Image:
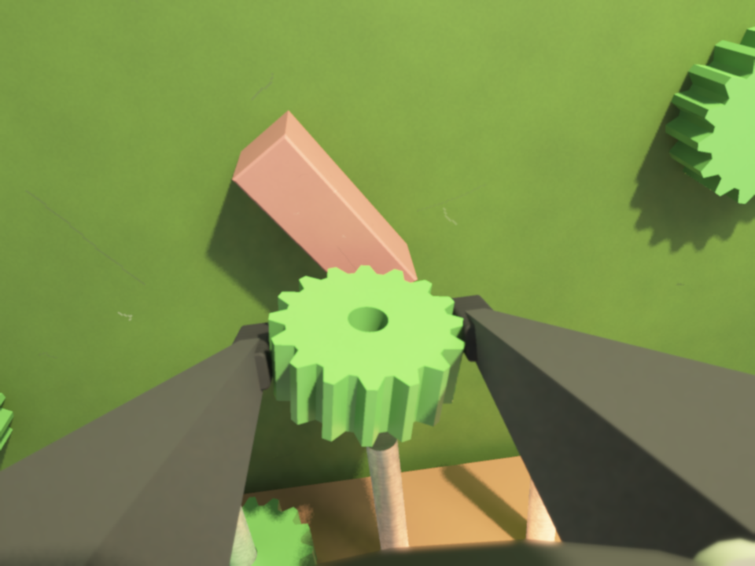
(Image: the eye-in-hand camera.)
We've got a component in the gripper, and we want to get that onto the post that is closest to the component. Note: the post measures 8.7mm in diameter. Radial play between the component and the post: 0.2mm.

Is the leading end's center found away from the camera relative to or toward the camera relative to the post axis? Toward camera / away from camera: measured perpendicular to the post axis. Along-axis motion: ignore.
toward
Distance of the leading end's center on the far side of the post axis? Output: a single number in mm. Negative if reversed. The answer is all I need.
-5.5
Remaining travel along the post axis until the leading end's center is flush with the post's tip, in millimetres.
28.5 mm
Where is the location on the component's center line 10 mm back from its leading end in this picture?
x=366, y=341
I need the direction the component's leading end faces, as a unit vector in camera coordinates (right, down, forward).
[-0.07, 0.82, 0.57]
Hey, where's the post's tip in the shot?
x=381, y=438
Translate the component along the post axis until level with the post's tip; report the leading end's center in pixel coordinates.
x=375, y=455
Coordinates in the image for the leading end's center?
x=363, y=373
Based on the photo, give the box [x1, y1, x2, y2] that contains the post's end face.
[365, 426, 397, 451]
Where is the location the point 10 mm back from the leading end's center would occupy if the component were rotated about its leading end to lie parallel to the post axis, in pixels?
x=359, y=339
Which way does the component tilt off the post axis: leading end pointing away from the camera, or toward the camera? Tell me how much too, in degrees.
away, 4°
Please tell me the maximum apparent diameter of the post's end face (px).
32 px
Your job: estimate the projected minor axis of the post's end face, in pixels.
24 px
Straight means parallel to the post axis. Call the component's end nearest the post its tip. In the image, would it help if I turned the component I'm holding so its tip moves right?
Yes
